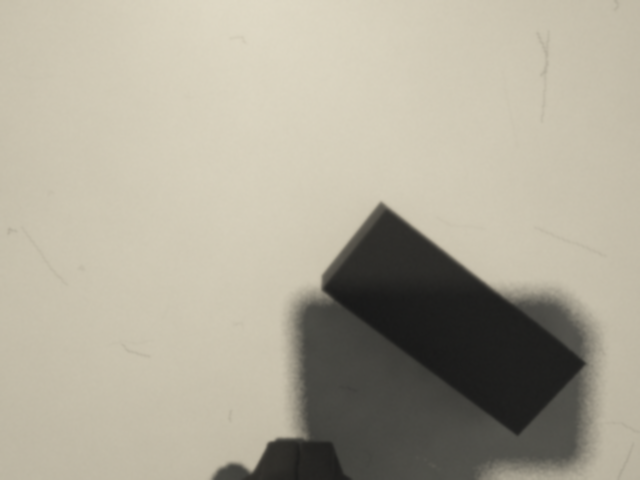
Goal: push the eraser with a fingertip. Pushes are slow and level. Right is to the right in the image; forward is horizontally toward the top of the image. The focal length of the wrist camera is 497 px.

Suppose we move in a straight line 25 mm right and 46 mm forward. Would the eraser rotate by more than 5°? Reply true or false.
true

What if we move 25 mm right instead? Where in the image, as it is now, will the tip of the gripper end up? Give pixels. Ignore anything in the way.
(406, 476)
